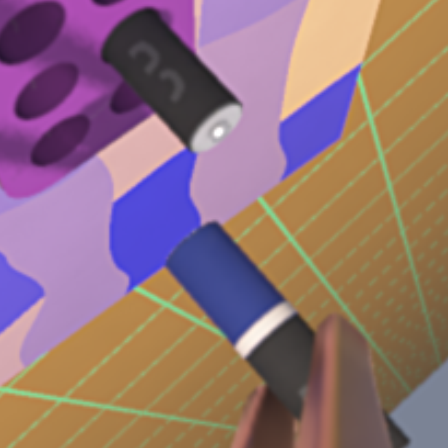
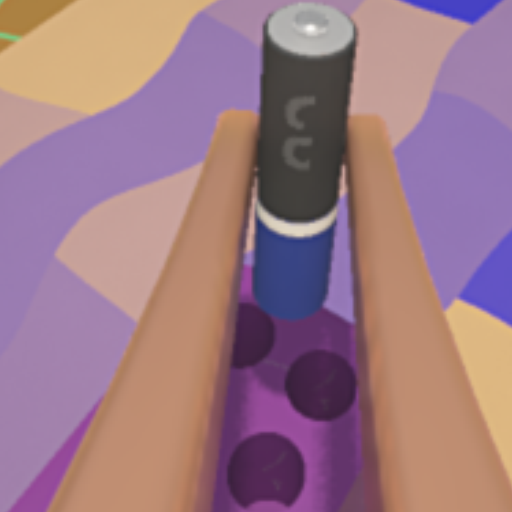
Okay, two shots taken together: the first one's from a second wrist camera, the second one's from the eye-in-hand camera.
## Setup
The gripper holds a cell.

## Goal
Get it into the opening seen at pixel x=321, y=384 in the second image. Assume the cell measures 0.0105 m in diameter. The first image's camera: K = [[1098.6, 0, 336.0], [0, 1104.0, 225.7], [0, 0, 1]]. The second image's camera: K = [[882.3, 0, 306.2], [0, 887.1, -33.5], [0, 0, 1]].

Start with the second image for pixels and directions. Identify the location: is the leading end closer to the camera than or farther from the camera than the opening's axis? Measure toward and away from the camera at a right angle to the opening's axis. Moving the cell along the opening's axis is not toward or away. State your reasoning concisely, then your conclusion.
The second image: leading end at (290, 288), opening at (321, 384)
The first image: leading end at (190, 242), opening at (60, 140)
Let g be the gap along the axis, d the offset away from the second image's camera, and s the offset to the right in the second image
s ≈ -5.2 mm
In the second image it looks 11.4 mm out along the axis: 0.46 g + 0.89 d + 0.03 s = 11.4
In the first image it looks 23.7 mm out along the axis: 0.9 g + 0.42 d + 0.13 s = 23.7
Solving: g = 27.7 mm, d = -1.3 mm
Final answer: closer
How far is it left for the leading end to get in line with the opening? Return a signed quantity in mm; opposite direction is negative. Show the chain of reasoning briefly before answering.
Leading end at (290, 288), opening at (321, 384)
Gap along the axis ≈ 27.9 mm
Pushed straight in, it lands at (287, 391)
Its miss has a component of 33.5 px left
Scale that way ≈ 6.4 px/mm
Offset = 33.5 / 6.4 = 5.2 mm
Final answer: -5.2
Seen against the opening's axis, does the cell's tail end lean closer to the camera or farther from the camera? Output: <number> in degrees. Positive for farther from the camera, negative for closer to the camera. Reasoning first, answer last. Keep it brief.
If it were straight, the cell would be seen about 33° from end-on
It's seen about 38° from end-on
Its tail end leans 38 - 33 = 5° farther from the camera, so its leading end points closer to the camera
Final answer: 5
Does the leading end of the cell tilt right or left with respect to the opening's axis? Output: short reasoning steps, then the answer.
Leading end at (290, 288)
30 mm back along its center line: (303, 123)
If it were straight, that would be at (294, 138)
The difference has a component of 7.8 px right
At about 8.54 px/mm, that's 7.8 / 8.54 = 0.9 mm
Its tail end leans asin(0.9 / 30) = 2° that way, so its leading end points left
Final answer: left
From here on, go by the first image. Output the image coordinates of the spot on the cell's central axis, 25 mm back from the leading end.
(299, 367)
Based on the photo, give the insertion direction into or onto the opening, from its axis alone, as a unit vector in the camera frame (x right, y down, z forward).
[-0.67, -0.71, 0.23]
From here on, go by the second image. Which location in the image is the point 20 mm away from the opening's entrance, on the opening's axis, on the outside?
(326, 312)
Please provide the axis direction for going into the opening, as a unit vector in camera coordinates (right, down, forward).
[-0.03, 0.79, 0.61]
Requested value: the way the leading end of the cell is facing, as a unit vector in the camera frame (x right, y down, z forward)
[-0.06, 0.84, 0.54]
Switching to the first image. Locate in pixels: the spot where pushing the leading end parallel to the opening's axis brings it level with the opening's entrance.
(77, 115)
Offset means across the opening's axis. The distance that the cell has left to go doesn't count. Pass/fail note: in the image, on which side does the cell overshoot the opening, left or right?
Right
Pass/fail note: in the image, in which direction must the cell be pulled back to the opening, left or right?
Left
